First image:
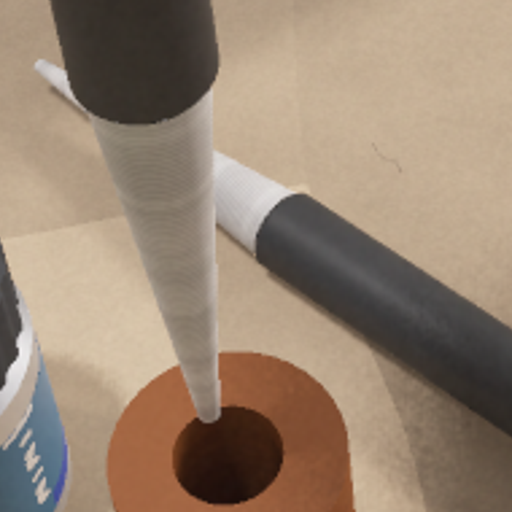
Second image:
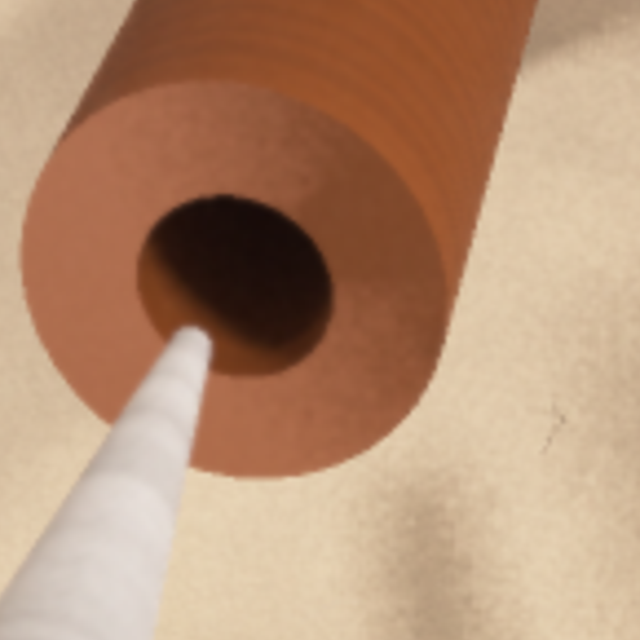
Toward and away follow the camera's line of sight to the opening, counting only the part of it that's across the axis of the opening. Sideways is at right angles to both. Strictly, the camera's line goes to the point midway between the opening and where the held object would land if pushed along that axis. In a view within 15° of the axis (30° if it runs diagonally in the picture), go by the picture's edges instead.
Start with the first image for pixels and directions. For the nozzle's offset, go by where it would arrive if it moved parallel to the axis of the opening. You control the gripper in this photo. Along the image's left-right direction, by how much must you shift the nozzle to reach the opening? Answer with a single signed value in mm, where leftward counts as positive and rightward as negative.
-1.1 mm
